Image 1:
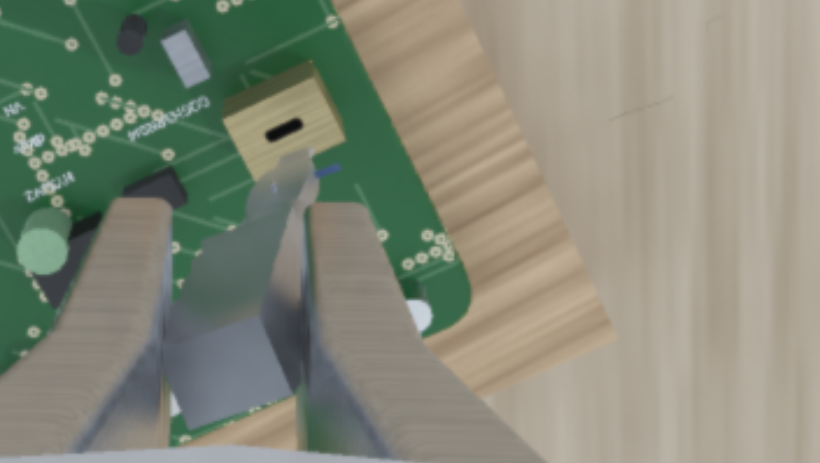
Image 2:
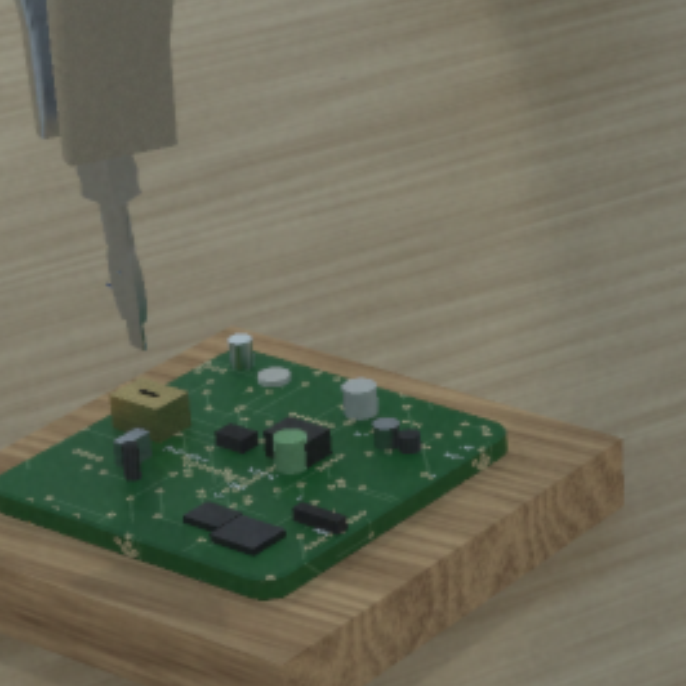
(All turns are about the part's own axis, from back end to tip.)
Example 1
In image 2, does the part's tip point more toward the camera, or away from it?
away
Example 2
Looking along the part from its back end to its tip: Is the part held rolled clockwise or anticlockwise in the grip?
anticlockwise
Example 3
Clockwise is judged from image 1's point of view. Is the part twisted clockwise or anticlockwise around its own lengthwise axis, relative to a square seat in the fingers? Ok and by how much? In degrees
anticlockwise, 24 degrees
